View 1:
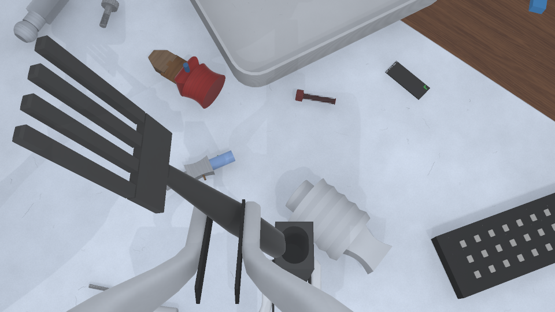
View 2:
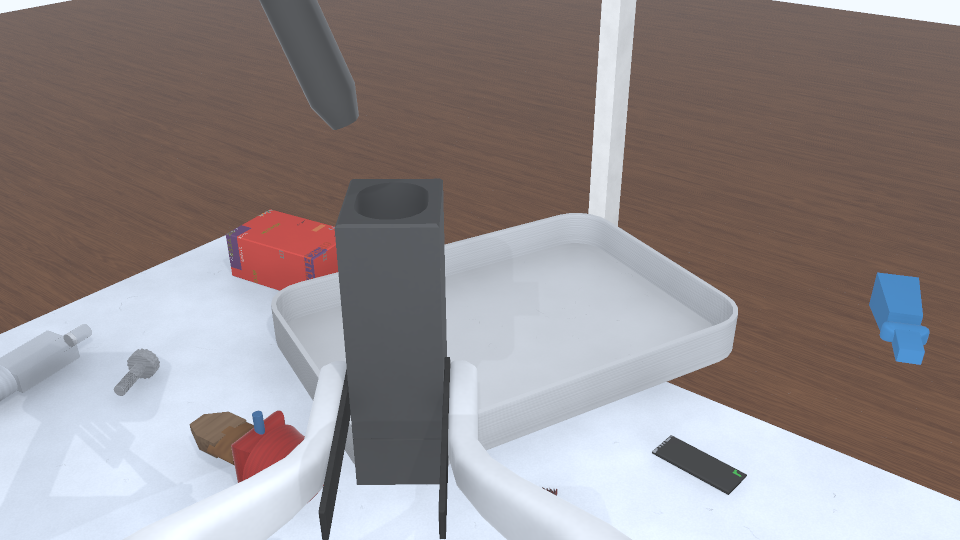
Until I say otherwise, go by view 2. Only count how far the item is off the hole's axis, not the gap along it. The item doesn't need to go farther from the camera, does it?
Yes, it does.

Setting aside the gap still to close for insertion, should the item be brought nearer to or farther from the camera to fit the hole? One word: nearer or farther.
farther

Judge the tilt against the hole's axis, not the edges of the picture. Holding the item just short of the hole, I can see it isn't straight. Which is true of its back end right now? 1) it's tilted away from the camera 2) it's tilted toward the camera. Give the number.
1

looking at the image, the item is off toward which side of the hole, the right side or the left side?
the left side

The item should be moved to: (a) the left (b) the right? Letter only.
b

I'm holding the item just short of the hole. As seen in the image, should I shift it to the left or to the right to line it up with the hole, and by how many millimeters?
To the right, 5.6 mm

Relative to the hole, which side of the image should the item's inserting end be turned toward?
Left

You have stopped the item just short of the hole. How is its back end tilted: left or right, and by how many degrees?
Left, 21°

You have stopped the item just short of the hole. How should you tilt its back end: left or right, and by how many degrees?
Right, 21°
